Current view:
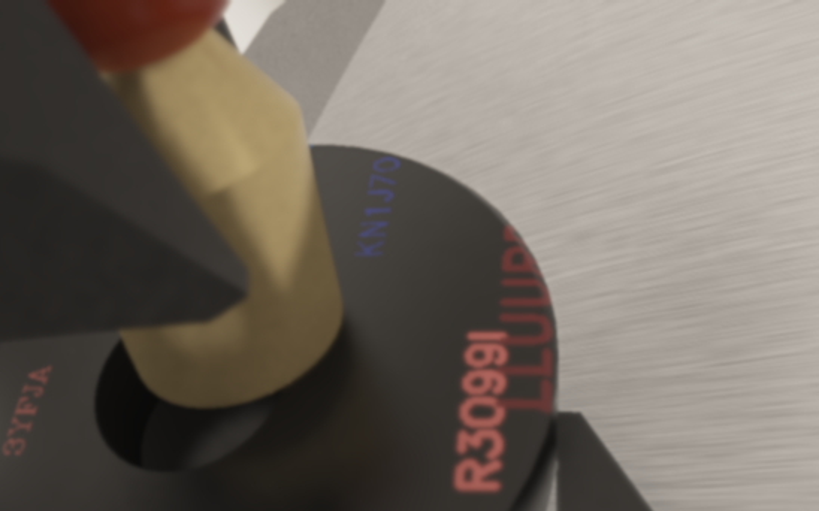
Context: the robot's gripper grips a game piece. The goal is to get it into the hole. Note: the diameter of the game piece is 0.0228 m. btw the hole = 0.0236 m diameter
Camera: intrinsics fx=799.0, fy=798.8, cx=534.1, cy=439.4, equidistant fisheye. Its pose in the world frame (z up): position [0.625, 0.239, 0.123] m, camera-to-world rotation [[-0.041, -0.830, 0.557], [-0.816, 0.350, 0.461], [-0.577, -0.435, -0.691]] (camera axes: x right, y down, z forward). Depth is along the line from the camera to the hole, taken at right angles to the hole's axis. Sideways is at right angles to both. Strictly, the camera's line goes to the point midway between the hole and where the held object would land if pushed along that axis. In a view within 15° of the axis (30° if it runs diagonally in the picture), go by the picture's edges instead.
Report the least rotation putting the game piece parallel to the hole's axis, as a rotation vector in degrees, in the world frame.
[-1, -9, -6]
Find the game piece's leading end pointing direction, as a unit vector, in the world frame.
[-0.10, 0.57, -0.82]
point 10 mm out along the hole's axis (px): [151, 319]
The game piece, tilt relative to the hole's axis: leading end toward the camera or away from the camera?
toward
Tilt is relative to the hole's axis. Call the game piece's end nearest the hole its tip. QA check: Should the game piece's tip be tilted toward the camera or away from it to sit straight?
The tip should be tilted 9° away from the camera.
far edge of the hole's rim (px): [152, 309]
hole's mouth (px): [187, 374]
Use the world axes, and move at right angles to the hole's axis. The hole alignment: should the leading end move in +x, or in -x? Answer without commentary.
-x
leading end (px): [238, 329]
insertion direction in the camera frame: [0.02, 0.48, 0.88]
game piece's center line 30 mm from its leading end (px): [154, 68]
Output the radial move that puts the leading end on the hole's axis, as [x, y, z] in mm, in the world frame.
[-3.0, 5.6, 3.5]
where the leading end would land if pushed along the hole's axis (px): [247, 347]
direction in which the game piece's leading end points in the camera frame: [0.01, 0.64, 0.77]
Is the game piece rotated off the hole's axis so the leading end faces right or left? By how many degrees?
left, 7°
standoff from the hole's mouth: 3 mm
